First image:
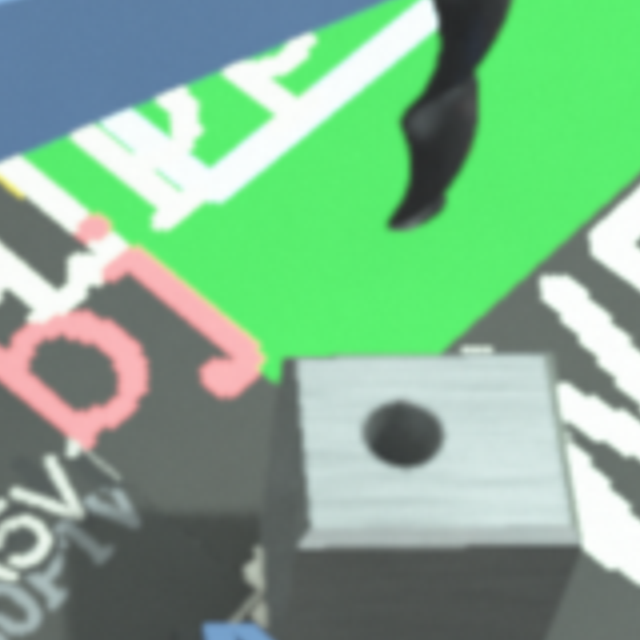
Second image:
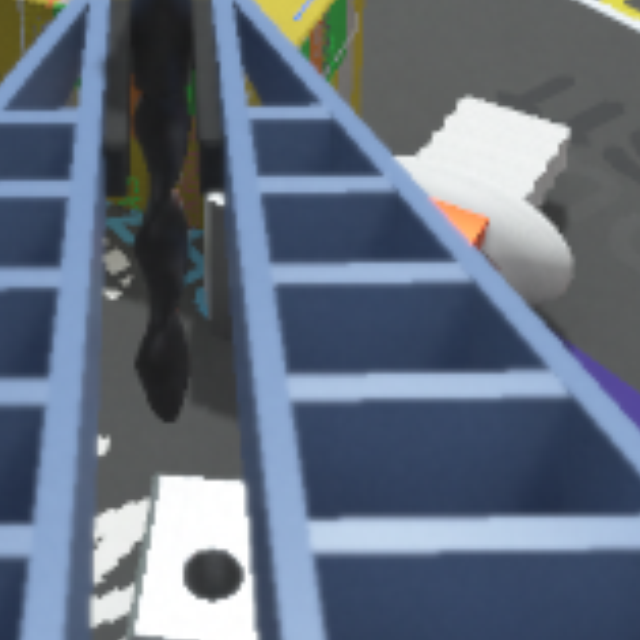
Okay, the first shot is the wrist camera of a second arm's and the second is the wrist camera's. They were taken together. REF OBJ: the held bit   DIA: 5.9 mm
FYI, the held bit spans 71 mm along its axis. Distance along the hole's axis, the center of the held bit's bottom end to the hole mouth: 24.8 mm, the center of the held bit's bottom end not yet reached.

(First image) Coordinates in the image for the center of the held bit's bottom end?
(416,212)
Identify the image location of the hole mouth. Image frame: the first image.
(402,432)
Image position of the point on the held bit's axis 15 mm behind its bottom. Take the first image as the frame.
(446,91)
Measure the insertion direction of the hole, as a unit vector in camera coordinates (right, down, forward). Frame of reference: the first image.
[0.02, 0.57, 0.82]
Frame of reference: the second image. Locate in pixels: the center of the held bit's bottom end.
(161,404)
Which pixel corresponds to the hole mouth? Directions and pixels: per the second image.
(212,573)
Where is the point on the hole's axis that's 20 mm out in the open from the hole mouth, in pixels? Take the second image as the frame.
(212,435)
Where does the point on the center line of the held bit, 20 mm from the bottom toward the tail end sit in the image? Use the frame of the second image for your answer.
(161,248)
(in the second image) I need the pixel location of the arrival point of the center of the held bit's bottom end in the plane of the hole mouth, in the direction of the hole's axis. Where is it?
(165,578)
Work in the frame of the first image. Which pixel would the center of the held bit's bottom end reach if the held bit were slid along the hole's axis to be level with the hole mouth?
(382,380)
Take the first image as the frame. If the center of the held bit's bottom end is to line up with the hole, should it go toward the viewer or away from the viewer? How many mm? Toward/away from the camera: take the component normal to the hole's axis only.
5 mm toward
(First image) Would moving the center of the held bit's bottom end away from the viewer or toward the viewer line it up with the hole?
toward
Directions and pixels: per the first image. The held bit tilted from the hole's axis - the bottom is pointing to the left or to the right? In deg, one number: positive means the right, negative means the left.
-1
